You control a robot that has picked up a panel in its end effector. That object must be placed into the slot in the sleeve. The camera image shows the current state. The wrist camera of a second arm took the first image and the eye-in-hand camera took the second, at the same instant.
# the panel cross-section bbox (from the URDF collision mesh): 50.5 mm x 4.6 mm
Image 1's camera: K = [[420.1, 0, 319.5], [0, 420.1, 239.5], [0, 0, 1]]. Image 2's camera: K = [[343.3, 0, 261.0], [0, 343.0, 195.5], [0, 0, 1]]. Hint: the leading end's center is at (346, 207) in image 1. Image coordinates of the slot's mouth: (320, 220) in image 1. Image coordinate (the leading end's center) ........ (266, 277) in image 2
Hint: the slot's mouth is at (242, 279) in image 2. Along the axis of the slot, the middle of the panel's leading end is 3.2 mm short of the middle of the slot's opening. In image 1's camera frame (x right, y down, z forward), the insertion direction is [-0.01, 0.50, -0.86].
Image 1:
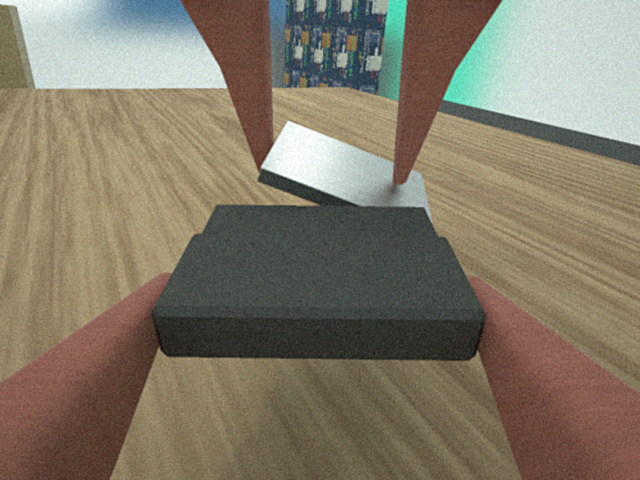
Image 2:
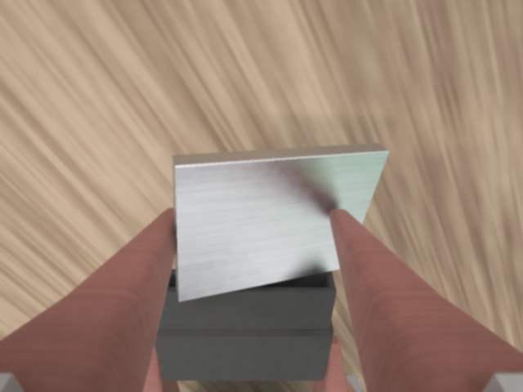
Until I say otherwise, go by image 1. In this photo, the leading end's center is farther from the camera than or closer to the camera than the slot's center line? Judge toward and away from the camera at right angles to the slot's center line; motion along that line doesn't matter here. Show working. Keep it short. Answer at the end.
Image 1: leading end at (346, 207), slot at (320, 220)
Image 2: leading end at (266, 277), slot at (242, 279)
Let g be the gap along the axis, d the offset away from image 1's camera, and s the offset to the right in image 1
s ≈ 7.3 mm
In image 1 it looks 3.5 mm out along the axis: 0.46 g - 0.89 d + 0.06 s = 3.5
In image 2 it looks 0.2 mm out along the axis: 0.69 g + 0.72 d - 0.09 s = 0.2
Solving: g = 3.1 mm, d = -1.8 mm
Answer: Closer
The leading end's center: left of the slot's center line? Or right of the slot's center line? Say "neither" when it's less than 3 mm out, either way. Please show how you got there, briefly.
Leading end at (346, 207), slot at (320, 220)
Gap along the axis ≈ 3.2 mm
Pushed straight in, it lands at (347, 213)
Its miss has a component of 27.3 px right
Scale that way ≈ 3.74 px/mm
Offset = 27.3 / 3.74 = 7.3 mm
Answer: Right
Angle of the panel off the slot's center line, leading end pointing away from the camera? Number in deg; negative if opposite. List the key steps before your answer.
Leading end at (346, 207)
30 mm back along its center line: (351, 165)
If it were straight, that would be at (342, 168)
The difference has a component of 3.1 px closer to the camera
At about 2.85 px/mm, that's 3.1 / 2.85 = 1.1 mm
Its rear end leans asin(1.1 / 30) = 2° that way, so its leading end points farther from the camera
Answer: +2
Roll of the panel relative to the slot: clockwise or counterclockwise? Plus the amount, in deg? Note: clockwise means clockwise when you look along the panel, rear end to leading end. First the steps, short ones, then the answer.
Across its leading end, its midline runs from (258, 174) to (430, 239)
Matched to the slot, that would run from (255, 202) to (440, 213)
So it's rolled about 19° counterclockwise
Answer: Counterclockwise, 19°
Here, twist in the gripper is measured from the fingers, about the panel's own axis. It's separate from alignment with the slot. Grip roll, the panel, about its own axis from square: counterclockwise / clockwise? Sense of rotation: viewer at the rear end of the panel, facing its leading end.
Counterclockwise
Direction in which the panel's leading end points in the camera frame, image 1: [-0.11, 0.54, -0.84]
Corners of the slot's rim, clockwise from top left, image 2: (158, 273), (325, 273), (328, 286), (154, 285)
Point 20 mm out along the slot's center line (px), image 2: (241, 226)
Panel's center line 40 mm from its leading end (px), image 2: (289, 156)
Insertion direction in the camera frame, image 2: [-0.01, 0.84, 0.54]
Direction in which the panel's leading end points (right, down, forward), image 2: [-0.12, 0.81, 0.57]
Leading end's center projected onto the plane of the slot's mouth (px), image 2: (266, 285)
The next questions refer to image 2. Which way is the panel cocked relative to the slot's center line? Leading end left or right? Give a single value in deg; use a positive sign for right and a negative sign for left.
-6
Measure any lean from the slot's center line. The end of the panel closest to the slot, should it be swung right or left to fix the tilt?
It should be swung right.
